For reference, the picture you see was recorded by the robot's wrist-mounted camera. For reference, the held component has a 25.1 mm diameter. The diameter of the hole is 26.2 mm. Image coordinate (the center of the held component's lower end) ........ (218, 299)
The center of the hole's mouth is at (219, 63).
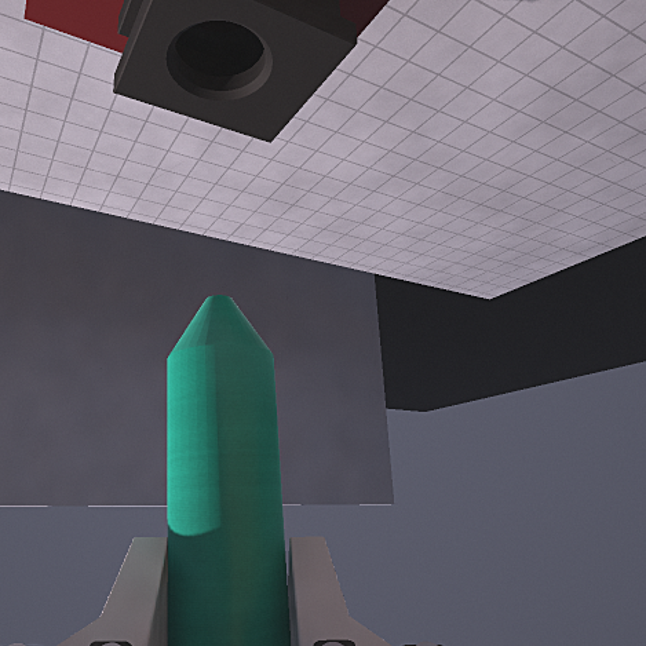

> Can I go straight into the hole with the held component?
Yes. It's lined up and straight, so push it straight in.
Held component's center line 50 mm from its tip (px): (225, 513)
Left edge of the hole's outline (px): (173, 62)
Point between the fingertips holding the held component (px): (229, 581)
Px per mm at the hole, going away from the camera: 2.7
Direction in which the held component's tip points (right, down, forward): [-0.05, -0.95, 0.30]
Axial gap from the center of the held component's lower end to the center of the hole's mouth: 71.8 mm
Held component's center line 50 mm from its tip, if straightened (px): (218, 514)
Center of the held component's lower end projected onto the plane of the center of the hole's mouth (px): (219, 63)
